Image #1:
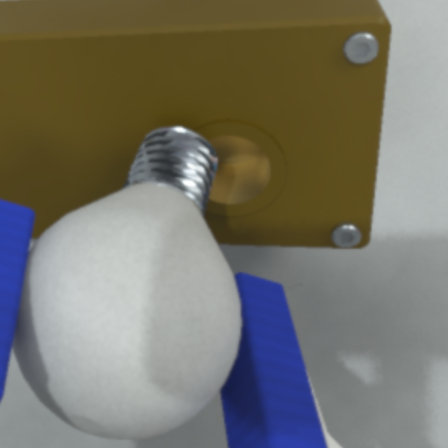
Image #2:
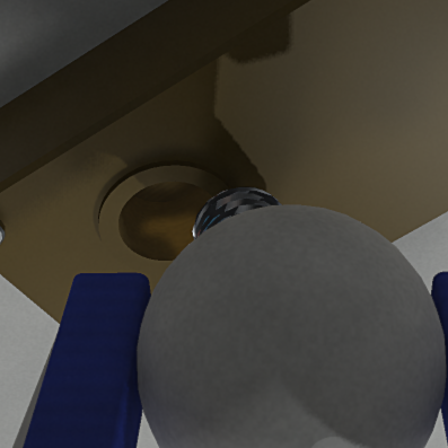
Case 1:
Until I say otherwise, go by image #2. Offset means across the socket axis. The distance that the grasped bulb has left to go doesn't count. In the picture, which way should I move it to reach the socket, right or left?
left

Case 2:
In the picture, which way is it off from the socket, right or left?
right

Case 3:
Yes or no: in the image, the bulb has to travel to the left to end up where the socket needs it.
Yes

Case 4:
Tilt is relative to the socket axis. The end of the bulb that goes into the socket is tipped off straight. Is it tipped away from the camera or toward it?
away

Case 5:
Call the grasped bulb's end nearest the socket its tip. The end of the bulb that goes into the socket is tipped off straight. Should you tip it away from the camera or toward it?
toward

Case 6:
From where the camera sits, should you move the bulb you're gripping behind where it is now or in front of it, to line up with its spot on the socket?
In front
